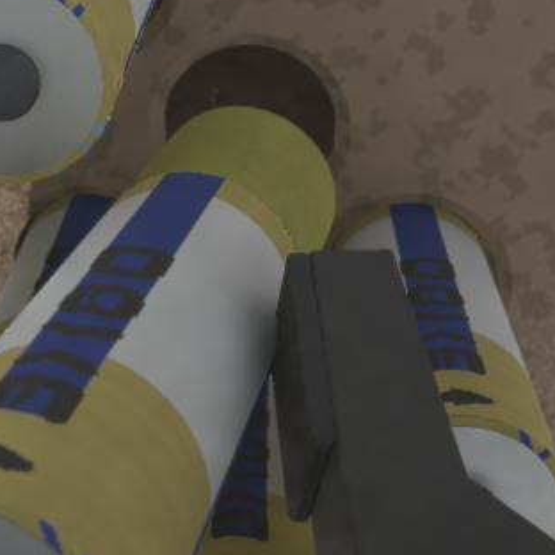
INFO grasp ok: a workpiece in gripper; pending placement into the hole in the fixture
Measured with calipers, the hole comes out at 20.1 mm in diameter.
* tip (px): [244, 191]
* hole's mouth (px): [248, 130]
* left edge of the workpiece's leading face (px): [157, 178]
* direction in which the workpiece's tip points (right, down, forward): [0.34, -0.27, 0.90]
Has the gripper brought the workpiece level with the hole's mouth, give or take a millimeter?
no
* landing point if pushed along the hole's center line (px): [248, 126]
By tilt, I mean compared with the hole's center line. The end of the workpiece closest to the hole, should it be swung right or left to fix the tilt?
It should be swung left.
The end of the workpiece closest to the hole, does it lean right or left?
It leans right.
